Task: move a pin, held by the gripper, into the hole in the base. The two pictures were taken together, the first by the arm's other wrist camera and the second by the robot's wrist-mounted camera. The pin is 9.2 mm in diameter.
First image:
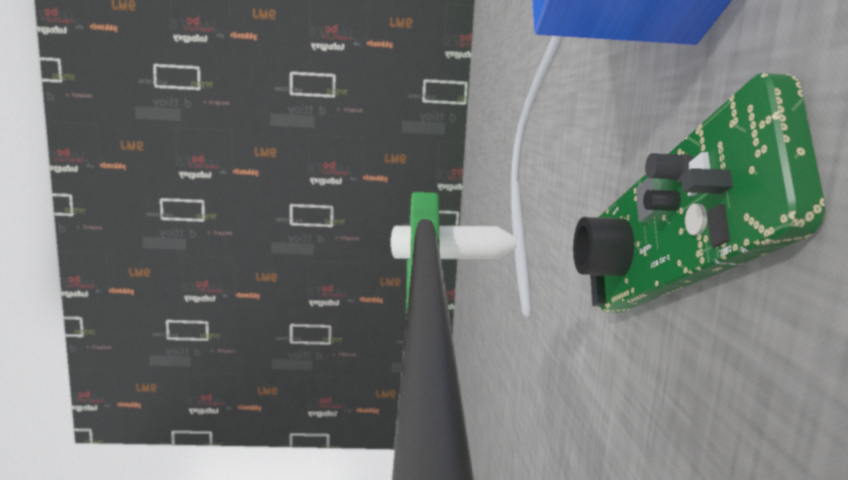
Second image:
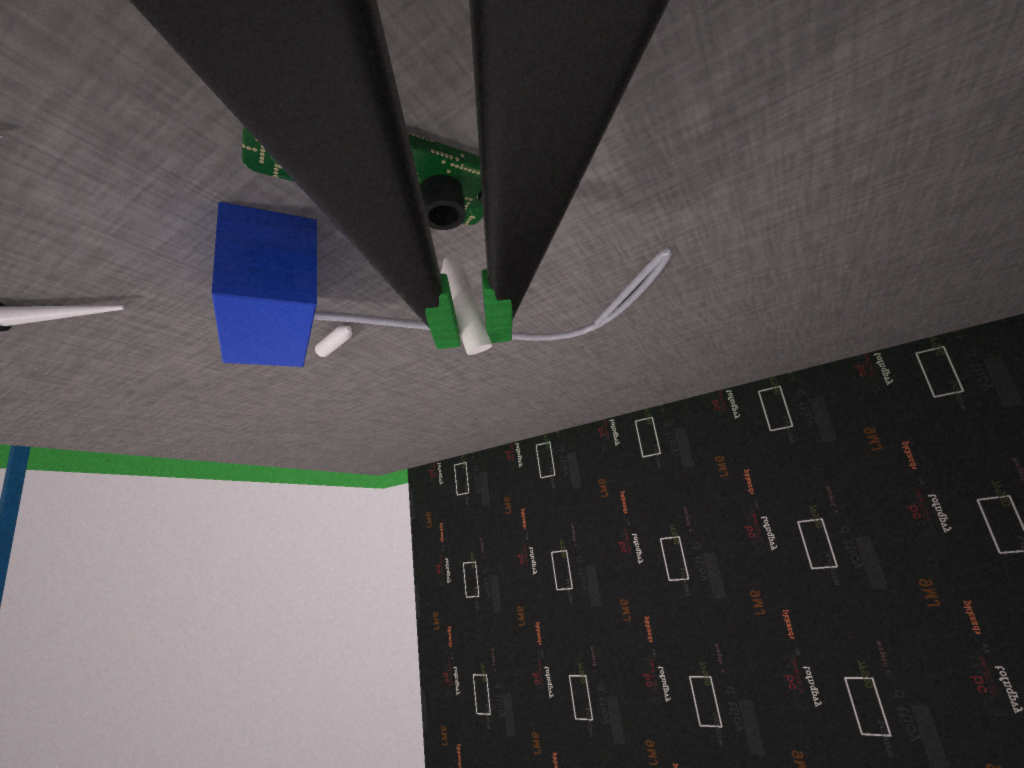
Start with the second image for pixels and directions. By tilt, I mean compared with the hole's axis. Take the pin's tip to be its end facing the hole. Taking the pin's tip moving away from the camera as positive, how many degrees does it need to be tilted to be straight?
10°
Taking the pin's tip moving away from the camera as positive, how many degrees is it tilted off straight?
-10°
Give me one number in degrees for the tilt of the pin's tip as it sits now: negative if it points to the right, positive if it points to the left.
+13°
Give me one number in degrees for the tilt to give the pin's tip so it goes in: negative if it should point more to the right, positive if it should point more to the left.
-13°
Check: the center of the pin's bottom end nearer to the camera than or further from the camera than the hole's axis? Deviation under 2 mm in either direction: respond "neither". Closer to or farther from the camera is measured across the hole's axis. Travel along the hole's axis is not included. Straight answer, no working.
neither
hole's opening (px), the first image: [582, 245]
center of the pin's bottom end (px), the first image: [516, 242]
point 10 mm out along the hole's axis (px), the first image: [546, 244]
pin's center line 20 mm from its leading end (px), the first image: [445, 242]
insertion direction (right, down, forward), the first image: [1.00, 0.04, 0.05]
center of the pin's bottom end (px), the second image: [447, 259]
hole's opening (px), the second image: [443, 215]
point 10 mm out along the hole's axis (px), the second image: [445, 239]
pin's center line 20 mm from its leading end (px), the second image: [465, 310]
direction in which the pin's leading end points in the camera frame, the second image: [-0.34, -0.93, 0.11]
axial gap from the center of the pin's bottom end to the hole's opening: 18.6 mm
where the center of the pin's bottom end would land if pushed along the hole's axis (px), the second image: [443, 215]
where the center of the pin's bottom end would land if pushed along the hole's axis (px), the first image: [582, 245]
